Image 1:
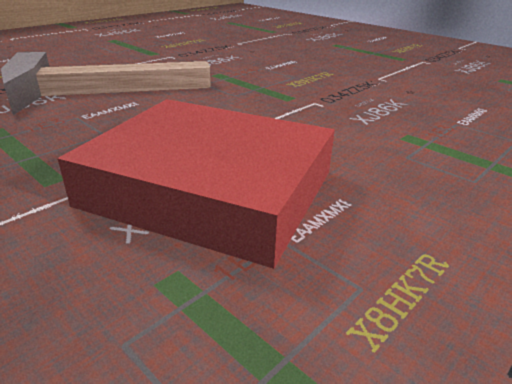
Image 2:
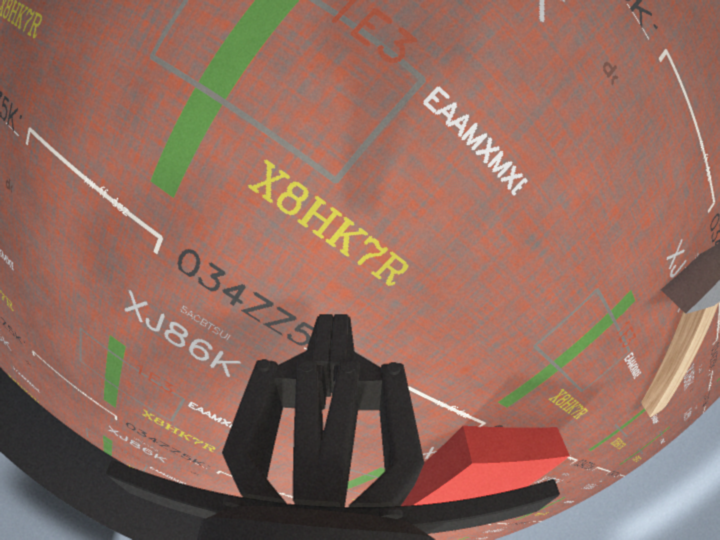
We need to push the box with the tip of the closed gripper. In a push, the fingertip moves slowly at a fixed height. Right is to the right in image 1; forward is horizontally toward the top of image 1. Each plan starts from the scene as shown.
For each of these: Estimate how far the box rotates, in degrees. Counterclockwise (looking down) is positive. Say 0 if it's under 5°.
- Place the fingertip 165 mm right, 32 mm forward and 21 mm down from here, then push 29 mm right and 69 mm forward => -23
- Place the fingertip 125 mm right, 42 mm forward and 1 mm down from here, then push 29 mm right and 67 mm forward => -18
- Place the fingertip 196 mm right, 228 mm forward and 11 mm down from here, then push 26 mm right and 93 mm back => 18
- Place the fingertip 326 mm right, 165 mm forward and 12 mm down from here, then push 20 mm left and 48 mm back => -17
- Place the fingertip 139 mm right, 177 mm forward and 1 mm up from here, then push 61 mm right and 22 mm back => -9
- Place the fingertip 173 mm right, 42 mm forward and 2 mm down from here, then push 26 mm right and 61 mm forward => -16
